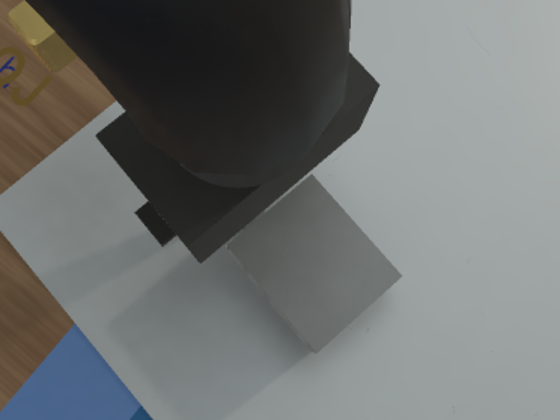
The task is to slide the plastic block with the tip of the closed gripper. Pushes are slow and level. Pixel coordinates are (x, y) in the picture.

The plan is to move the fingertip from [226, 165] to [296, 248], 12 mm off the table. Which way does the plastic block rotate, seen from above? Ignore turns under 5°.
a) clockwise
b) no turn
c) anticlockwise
b
